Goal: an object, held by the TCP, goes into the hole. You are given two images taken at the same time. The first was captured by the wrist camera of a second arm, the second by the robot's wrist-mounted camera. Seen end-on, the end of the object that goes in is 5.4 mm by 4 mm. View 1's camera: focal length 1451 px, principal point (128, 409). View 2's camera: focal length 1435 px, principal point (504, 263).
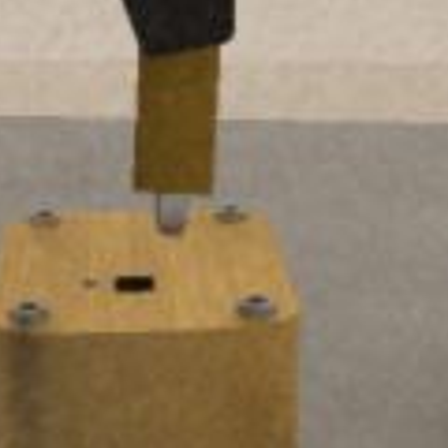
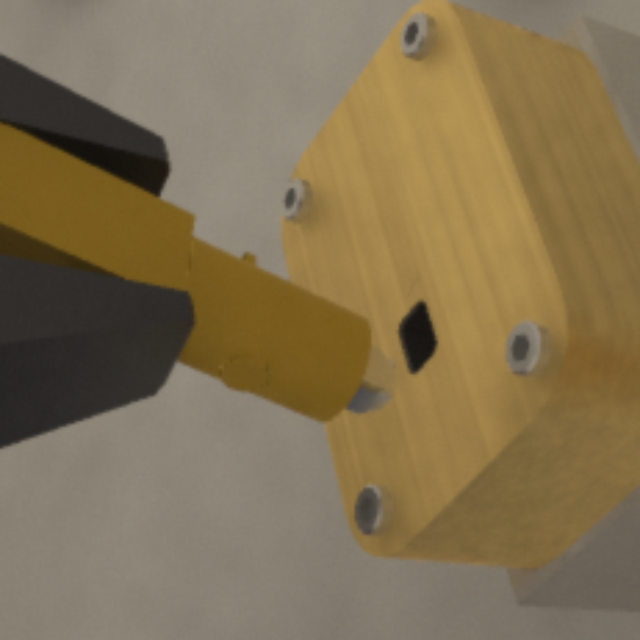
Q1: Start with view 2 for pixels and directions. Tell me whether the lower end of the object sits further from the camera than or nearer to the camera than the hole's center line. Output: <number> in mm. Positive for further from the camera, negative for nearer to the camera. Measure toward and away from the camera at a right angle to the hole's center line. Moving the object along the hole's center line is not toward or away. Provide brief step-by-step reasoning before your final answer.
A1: View 2: tip at (386, 389), hole at (417, 337)
View 1: tip at (170, 235), hole at (134, 284)
Let g be the gap along the axis, d the offset away from view 2's camera, and s the offset downward in view 2
s ≈ 5.3 mm
In view 2 it looks 1.8 mm out along the axis: 0.83 g + 0.55 d - 0.01 s = 1.8
In view 1 it looks 4.3 mm across the axis (right is positive): -0.75 d - 0.66 s = 4.3
Solving: g = 9.1 mm, d = -10.4 mm
Answer: -10.4

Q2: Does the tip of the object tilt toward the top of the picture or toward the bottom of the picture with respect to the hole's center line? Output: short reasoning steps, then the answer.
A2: Tip at (386, 389)
30 mm back along its center line: (73, 249)
If it were straight, that would be at (58, 336)
The difference has a component of 88.7 px toward the top of the picture
At about 12.93 px/mm, that's 88.7 / 12.93 = 6.9 mm
Its tail end leans asin(6.9 / 30) = 13° that way, so its tip points toward the bottom of the picture
Answer: Down

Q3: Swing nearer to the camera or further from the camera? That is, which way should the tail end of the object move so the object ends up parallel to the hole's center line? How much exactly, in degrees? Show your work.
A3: If it were straight, the object would be seen about 57° from end-on
It's seen about 64° from end-on
Its tail end leans 64 - 57 = 7° further from the camera, so its tip points nearer to the camera
Answer: Nearer, 7°

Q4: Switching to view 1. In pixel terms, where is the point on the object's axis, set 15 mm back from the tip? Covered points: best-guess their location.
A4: (177, 103)

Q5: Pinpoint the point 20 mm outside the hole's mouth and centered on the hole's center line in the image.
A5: (130, 124)

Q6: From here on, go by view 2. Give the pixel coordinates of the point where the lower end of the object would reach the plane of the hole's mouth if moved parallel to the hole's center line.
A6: (469, 402)

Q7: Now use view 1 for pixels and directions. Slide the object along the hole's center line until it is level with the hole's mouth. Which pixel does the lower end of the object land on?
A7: (171, 311)

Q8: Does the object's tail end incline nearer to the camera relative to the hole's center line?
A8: No

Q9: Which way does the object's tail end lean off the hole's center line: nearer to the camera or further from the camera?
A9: Further
